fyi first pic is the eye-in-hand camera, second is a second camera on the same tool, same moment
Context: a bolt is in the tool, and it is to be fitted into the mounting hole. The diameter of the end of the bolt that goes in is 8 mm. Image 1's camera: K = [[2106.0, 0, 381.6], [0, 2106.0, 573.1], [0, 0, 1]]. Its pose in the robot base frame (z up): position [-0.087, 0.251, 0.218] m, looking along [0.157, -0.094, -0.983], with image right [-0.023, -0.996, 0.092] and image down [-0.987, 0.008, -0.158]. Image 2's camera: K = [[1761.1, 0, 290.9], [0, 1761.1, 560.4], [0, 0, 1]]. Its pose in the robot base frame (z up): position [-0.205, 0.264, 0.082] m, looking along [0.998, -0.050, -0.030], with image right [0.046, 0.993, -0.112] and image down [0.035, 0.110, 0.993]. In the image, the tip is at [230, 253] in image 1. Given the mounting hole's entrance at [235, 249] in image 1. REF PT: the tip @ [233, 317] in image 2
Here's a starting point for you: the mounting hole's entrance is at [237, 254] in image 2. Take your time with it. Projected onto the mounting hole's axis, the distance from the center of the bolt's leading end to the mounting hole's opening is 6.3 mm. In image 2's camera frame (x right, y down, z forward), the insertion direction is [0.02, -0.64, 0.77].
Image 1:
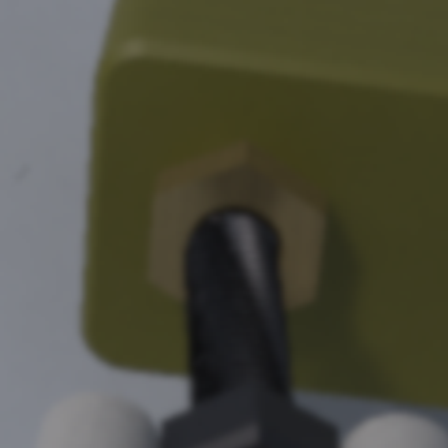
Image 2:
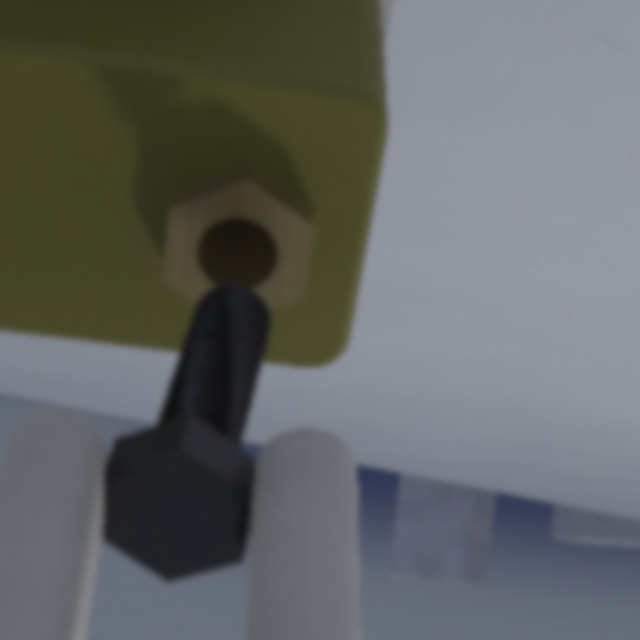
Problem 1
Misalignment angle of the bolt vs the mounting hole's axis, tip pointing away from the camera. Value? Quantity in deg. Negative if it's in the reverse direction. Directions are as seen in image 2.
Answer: 1

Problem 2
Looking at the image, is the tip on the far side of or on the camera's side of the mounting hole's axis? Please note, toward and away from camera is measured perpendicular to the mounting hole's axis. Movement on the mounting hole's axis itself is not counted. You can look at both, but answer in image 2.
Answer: Far side

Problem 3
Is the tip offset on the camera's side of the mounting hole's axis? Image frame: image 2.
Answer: No

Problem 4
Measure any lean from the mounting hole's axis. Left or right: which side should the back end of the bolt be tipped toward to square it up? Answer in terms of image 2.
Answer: Right
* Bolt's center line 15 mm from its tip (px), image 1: [238, 358]
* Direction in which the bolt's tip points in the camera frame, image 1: [-0.09, -0.65, 0.76]
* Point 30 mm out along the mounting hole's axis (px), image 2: [223, 429]
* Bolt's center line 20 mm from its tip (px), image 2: [199, 430]
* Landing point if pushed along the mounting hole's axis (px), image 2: [236, 284]
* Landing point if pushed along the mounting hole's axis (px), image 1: [236, 214]
